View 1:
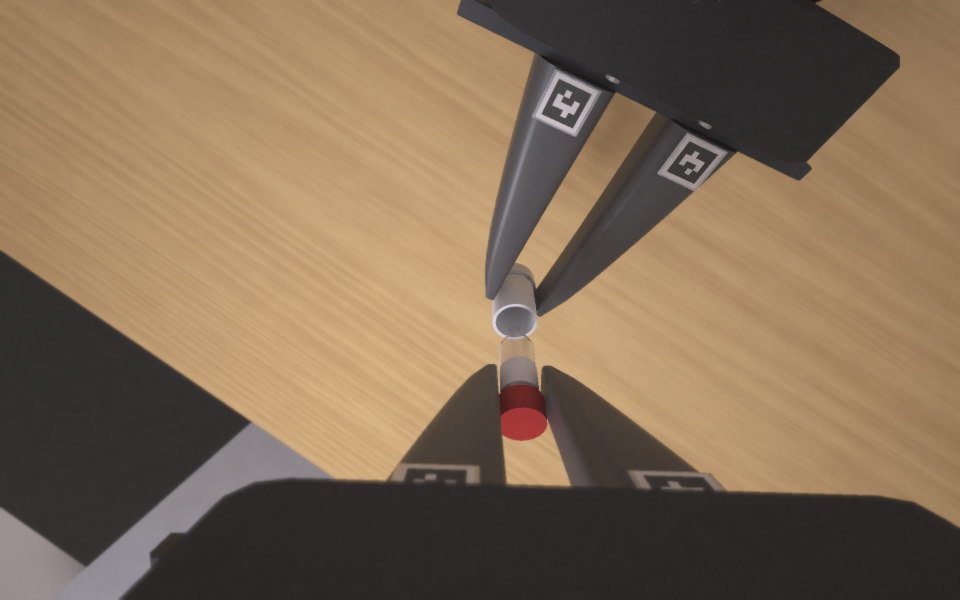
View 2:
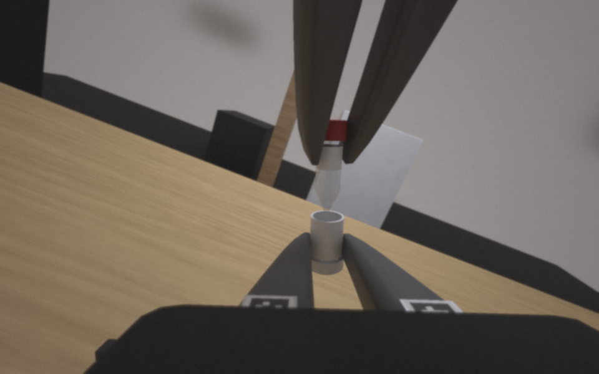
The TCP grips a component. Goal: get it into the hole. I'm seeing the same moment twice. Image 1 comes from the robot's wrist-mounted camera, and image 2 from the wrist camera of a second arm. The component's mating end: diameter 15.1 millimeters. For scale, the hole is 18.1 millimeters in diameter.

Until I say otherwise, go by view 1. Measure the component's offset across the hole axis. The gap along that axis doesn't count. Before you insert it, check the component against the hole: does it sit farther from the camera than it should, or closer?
Farther
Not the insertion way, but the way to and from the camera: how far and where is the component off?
2 mm too far from the camera
